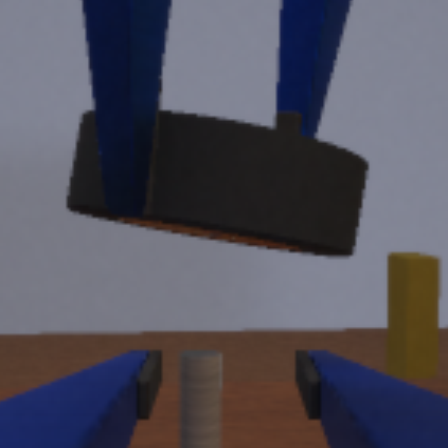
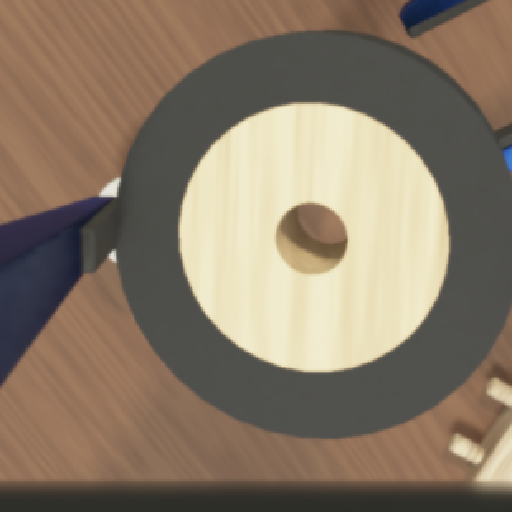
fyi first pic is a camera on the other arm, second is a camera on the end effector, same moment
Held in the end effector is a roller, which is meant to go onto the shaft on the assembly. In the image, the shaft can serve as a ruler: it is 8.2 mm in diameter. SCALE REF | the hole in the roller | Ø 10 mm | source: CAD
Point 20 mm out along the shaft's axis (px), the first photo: (200, 250)

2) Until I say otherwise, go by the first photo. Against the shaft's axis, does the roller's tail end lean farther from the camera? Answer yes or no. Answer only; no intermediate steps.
Yes
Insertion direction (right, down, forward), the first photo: [0.00, 1.00, 0.08]

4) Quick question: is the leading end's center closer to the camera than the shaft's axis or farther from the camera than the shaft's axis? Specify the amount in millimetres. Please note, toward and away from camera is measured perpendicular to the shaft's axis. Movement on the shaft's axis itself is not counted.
Farther, 4 mm

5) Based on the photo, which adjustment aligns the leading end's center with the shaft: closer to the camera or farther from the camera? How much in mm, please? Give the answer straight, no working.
Closer, 4 mm
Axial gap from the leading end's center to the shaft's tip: 23 mm
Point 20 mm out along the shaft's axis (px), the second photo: (354, 204)
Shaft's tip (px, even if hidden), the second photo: (349, 170)
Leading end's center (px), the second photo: (329, 211)
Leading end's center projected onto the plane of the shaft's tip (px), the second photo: (326, 171)
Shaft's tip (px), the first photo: (200, 353)

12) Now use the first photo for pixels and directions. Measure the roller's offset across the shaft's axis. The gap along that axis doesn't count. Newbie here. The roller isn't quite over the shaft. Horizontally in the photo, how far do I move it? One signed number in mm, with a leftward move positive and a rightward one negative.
+2 mm

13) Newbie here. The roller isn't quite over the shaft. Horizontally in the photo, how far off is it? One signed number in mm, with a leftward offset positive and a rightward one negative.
-2 mm
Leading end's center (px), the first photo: (209, 234)
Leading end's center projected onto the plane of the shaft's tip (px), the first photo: (209, 350)
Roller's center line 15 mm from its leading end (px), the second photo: (314, 233)

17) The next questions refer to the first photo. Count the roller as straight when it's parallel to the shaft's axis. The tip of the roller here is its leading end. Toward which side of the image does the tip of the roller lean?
Left

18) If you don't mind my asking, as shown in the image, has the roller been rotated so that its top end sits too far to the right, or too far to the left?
Its top end sits 9° too far to the right.
